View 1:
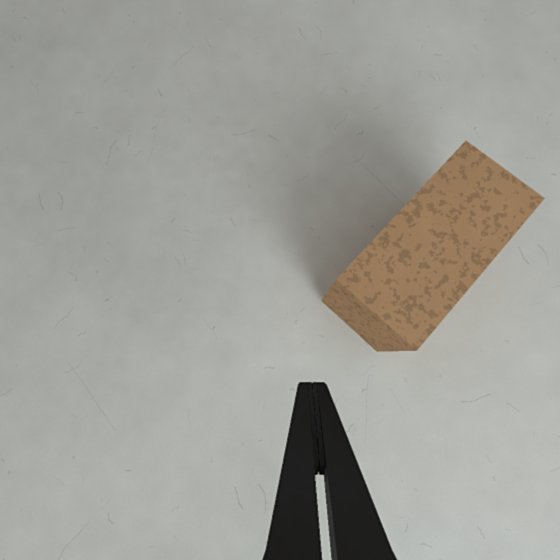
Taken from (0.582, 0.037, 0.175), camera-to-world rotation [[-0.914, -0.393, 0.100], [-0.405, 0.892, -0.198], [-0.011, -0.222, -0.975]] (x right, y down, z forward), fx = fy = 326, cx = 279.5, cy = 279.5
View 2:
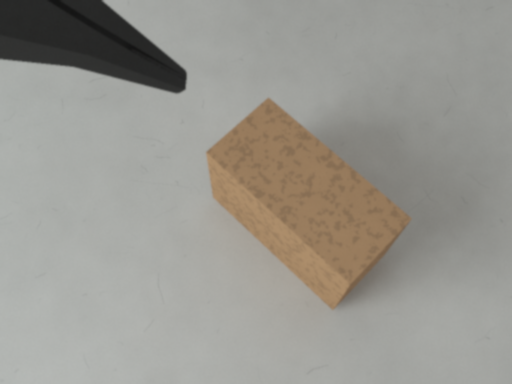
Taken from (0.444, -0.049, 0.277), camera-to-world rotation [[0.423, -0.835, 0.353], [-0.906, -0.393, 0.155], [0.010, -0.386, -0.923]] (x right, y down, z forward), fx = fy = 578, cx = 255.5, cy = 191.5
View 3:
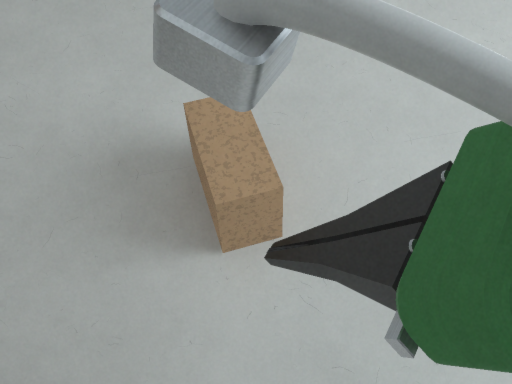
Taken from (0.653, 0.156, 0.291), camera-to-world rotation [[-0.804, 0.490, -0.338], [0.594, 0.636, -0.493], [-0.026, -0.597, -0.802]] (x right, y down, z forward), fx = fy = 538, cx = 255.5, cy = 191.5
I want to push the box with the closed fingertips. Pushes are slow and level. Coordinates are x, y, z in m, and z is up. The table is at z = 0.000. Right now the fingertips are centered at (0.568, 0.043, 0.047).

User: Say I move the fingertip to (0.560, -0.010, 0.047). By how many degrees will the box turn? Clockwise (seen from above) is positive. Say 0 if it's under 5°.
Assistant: 7

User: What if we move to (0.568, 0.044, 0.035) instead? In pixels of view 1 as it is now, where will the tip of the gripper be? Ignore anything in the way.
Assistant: (308, 384)

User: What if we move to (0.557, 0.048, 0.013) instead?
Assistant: (322, 398)

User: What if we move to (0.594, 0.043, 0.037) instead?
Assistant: (249, 356)
